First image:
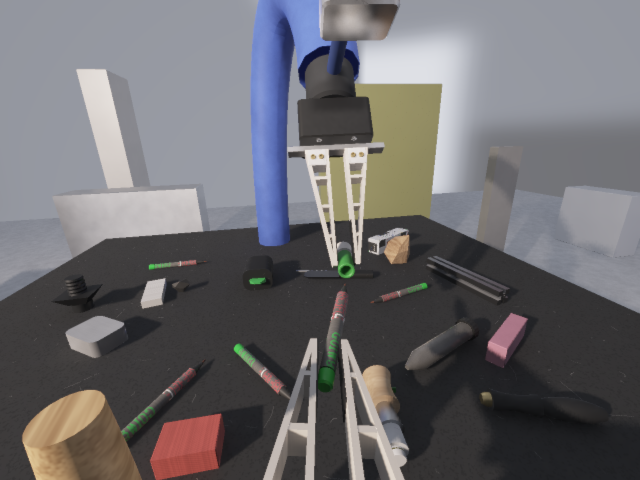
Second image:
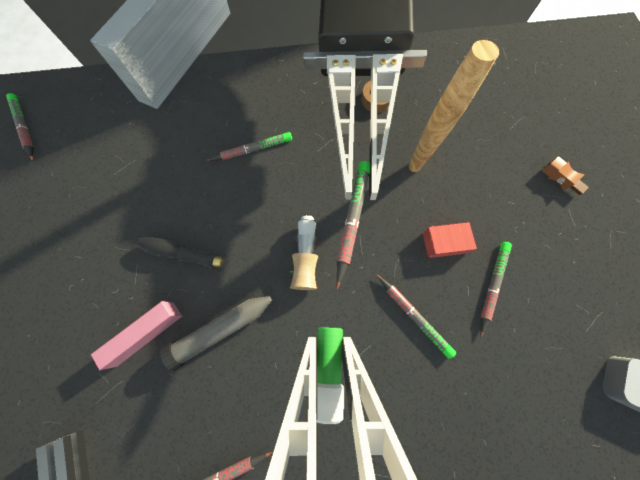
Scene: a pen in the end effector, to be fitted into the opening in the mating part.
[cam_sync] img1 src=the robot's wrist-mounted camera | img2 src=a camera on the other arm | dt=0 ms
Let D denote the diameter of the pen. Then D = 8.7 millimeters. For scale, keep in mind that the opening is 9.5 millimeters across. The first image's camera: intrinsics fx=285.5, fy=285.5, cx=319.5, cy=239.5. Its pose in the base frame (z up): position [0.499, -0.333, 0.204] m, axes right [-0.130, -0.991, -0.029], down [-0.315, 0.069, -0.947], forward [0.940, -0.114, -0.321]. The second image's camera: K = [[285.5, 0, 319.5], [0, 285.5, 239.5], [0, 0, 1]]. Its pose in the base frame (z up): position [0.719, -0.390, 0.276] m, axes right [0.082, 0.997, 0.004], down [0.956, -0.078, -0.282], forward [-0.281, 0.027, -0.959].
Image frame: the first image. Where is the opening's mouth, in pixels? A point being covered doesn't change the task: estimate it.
(346, 271)
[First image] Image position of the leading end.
(345, 283)
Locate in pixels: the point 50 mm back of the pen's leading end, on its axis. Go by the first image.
(336, 325)
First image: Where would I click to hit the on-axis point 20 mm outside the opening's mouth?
(348, 283)
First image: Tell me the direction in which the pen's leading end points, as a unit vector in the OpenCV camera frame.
[0.19, -0.40, 0.90]
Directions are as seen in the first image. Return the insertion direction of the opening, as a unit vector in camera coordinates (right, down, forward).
[0.00, -0.38, 0.93]
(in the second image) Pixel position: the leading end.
(337, 288)
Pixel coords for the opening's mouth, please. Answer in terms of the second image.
(330, 328)
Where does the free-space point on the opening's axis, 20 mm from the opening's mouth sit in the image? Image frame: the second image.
(331, 294)
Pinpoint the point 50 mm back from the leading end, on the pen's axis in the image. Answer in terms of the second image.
(352, 218)
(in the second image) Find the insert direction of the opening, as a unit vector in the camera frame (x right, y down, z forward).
[-0.05, 0.94, -0.34]
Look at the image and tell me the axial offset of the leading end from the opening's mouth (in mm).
23.5 mm
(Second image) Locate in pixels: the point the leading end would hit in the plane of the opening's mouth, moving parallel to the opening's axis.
(335, 328)
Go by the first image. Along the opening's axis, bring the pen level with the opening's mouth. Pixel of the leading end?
(343, 269)
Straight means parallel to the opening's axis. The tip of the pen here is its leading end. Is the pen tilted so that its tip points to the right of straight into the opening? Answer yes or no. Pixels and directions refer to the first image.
yes
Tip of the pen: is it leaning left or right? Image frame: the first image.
Right.
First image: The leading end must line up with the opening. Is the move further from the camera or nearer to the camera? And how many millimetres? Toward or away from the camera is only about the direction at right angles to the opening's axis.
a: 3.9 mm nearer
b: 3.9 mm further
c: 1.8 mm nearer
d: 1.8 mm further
d
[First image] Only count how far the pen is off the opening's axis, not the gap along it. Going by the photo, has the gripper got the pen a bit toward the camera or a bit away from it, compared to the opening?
A bit toward the camera, 1.8 mm.
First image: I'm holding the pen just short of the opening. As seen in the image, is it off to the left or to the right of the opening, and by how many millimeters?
To the left, 2.9 mm
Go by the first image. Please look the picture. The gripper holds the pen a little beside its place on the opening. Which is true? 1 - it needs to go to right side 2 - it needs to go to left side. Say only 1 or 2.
1
